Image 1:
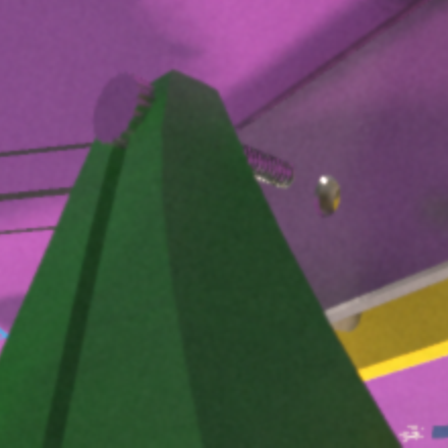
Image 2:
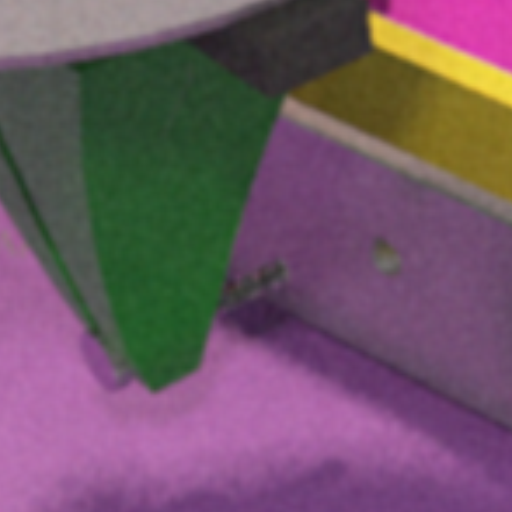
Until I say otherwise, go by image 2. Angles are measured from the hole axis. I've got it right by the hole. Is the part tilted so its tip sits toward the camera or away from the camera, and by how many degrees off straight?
Tip toward the camera, 8°
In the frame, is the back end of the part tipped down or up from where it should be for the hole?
up
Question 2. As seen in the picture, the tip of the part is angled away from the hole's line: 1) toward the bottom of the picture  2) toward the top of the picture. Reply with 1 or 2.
1
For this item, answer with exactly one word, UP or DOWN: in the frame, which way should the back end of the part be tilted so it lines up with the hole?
DOWN
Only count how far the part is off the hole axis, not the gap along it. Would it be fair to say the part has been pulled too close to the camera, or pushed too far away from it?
pushed
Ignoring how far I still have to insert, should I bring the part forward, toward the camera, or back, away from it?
I should bring it forward.
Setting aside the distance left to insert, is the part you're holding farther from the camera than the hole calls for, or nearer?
Farther
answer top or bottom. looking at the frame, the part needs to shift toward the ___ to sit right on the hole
bottom
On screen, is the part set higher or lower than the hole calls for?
higher
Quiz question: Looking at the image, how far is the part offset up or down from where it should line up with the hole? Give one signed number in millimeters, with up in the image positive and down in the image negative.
+5.0 mm
